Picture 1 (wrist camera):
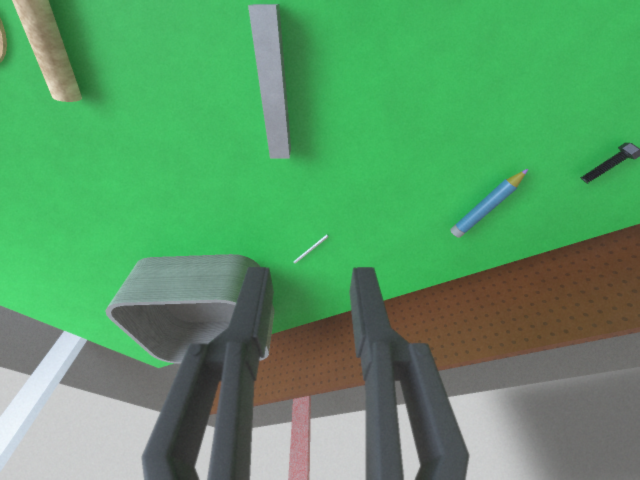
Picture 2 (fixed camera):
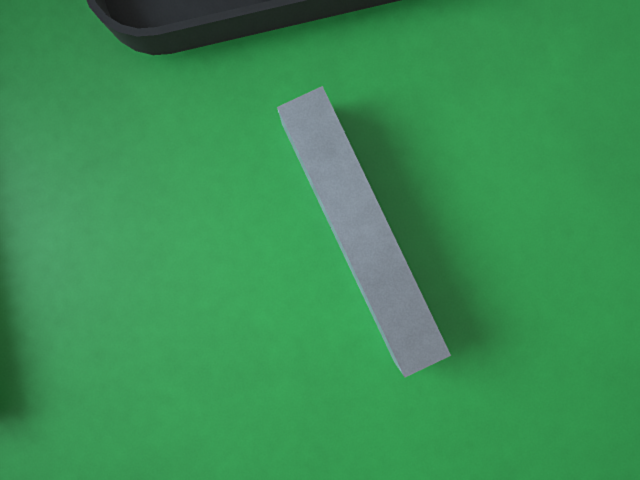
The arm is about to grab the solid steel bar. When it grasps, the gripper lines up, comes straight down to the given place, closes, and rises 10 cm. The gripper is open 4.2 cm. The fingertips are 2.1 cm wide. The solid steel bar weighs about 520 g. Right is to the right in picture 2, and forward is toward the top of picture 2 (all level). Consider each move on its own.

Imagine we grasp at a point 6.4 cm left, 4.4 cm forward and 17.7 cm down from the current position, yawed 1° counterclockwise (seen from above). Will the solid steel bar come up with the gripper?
No

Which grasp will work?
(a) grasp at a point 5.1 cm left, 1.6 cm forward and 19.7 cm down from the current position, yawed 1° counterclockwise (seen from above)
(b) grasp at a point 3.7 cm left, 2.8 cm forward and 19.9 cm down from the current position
(a)

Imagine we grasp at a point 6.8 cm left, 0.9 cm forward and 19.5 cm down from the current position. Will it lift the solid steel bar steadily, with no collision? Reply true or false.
false

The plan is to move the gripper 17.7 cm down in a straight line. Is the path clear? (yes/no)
yes
